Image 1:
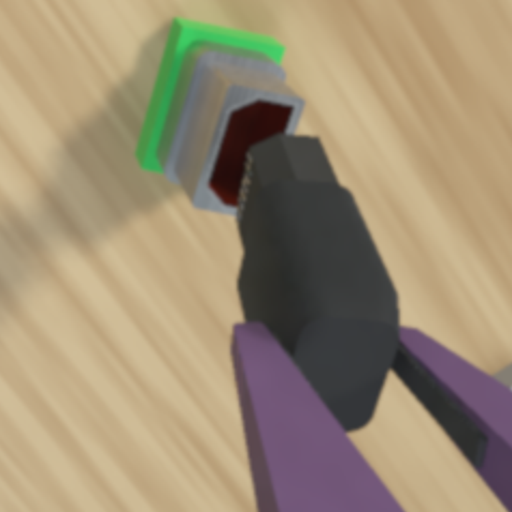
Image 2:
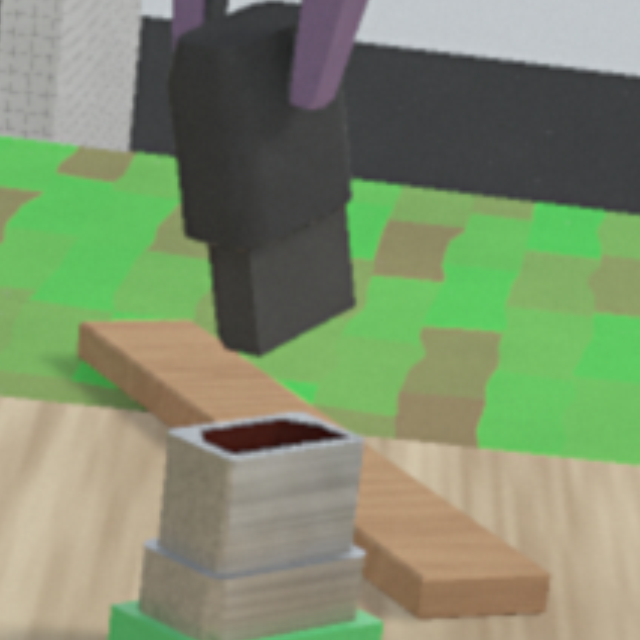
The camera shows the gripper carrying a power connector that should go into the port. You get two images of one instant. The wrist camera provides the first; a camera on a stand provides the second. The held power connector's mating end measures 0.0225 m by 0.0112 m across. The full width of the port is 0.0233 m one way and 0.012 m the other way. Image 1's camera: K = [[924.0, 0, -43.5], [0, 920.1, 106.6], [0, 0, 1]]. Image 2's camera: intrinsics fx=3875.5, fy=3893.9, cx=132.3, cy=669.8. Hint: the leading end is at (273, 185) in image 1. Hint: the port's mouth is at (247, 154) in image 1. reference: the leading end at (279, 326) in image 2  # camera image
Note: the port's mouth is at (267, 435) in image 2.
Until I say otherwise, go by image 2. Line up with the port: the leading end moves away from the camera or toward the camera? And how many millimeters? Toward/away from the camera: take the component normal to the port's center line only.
Toward, 0.3 mm
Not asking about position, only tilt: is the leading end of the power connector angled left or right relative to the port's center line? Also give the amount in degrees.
Right, 11°
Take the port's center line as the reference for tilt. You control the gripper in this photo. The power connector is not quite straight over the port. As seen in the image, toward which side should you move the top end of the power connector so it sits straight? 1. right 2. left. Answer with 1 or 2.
1
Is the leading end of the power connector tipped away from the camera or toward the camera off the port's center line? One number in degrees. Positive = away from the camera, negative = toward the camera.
6
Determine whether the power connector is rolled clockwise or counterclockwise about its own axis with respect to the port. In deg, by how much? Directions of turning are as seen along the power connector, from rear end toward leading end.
Counterclockwise, 10°
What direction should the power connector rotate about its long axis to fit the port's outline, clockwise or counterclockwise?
Clockwise
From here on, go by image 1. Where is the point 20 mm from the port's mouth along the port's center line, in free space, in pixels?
(279, 194)
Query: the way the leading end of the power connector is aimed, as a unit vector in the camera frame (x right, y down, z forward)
[0.11, -0.50, 0.86]
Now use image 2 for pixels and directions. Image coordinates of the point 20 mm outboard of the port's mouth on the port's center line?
(281, 306)
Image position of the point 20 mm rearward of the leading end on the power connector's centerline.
(267, 198)
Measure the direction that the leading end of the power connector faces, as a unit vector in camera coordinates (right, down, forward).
[0.11, 0.90, 0.43]
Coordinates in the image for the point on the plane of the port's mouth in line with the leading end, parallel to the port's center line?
(268, 434)
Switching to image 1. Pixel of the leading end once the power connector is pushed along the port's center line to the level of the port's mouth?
(247, 152)
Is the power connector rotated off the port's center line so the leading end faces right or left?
Right
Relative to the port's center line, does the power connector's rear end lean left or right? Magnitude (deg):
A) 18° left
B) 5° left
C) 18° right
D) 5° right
B
